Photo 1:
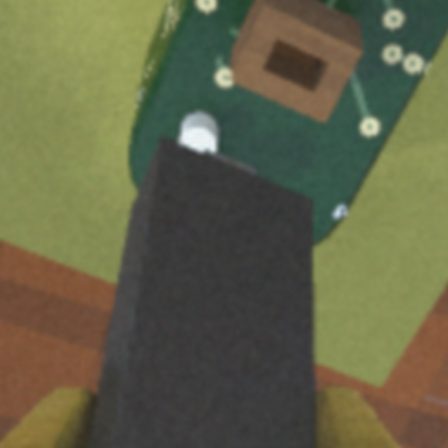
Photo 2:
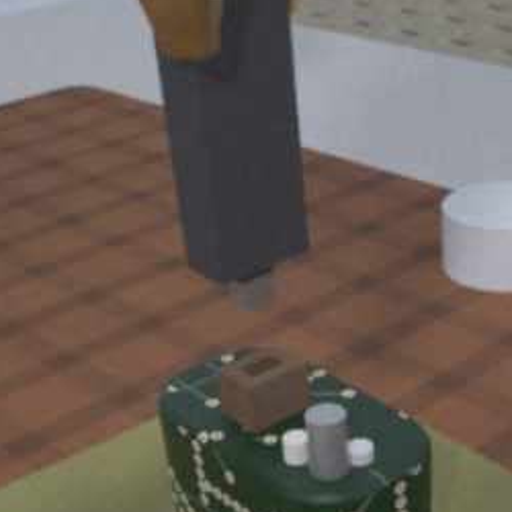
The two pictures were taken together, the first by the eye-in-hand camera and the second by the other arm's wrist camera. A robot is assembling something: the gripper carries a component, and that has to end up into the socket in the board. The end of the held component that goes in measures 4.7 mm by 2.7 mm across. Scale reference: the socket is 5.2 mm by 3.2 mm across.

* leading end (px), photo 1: [224, 170]
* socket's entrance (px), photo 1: [295, 66]
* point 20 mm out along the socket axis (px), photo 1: [296, 173]
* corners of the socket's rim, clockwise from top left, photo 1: [276, 38], [329, 62], [314, 93], [261, 69]
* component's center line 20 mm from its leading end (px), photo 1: [213, 302]
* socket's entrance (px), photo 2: [261, 365]
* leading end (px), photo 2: [254, 302]
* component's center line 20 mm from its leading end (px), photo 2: [235, 141]
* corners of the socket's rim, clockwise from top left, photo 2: [238, 368], [270, 355], [284, 363], [253, 377]
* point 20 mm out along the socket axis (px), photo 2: [245, 225]
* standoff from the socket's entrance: 0.013 m
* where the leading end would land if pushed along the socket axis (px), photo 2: [264, 392]
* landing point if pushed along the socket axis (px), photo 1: [229, 103]

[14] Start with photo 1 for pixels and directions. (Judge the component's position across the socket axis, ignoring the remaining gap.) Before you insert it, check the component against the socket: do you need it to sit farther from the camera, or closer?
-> Closer

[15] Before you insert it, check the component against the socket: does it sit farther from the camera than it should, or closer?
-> Farther

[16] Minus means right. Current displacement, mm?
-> 6 mm

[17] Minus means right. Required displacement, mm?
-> -6 mm

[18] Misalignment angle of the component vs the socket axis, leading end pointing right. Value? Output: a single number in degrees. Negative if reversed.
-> 0

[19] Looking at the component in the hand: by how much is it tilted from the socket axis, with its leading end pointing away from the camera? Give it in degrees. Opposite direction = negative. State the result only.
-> 0
